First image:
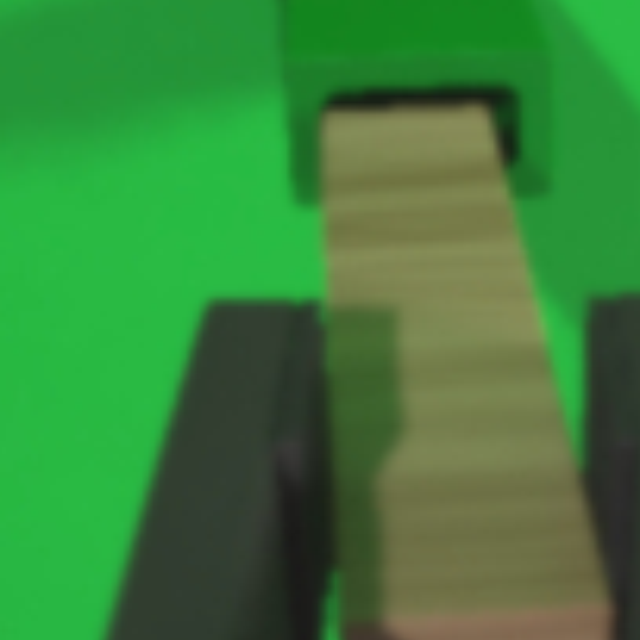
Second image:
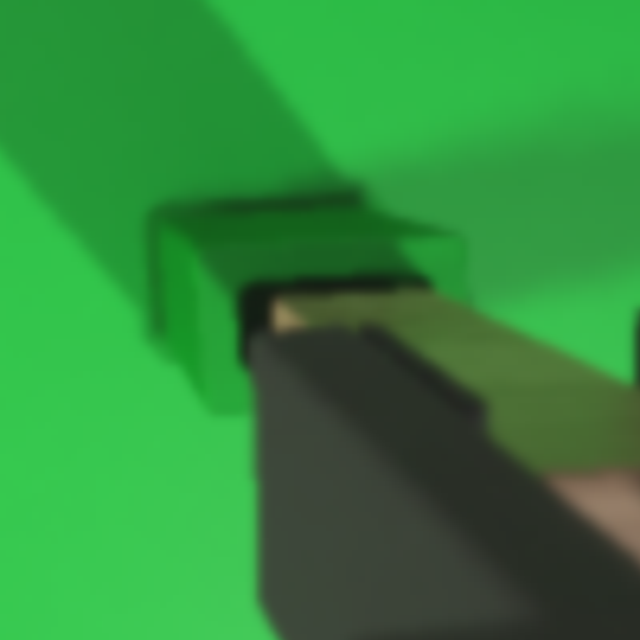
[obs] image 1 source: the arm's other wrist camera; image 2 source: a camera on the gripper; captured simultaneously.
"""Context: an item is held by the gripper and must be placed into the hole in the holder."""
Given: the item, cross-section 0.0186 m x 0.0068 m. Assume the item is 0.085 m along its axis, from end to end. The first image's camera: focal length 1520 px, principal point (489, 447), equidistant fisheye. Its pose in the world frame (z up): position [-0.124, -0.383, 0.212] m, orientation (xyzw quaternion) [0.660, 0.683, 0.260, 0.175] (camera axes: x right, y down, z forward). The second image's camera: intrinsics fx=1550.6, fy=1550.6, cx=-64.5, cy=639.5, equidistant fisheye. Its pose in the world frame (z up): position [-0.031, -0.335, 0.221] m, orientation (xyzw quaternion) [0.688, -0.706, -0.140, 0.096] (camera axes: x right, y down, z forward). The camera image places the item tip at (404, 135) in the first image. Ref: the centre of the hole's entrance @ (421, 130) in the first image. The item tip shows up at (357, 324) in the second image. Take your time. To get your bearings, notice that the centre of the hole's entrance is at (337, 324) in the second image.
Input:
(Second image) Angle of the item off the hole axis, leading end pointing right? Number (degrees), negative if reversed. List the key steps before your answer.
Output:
Leading end at (357, 324)
50 mm back along its center line: (485, 409)
If it were straight, that would be at (484, 409)
The difference has a component of 0.6 px right
At about 11.81 px/mm, that's 0.6 / 11.81 = 0.1 mm
Its back end leans asin(0.1 / 50) = 0° that way
Answer: 0
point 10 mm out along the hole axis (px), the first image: (427, 167)
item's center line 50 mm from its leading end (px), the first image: (437, 371)
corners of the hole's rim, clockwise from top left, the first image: (319, 90), (522, 82), (520, 169), (323, 178)
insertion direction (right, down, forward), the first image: [-0.10, -0.59, 0.80]
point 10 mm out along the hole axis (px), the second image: (355, 337)
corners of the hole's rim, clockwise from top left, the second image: (232, 280), (435, 269), (438, 368), (238, 380)
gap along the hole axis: 1.1 mm
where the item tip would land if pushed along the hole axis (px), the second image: (355, 323)
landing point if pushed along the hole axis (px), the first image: (404, 131)
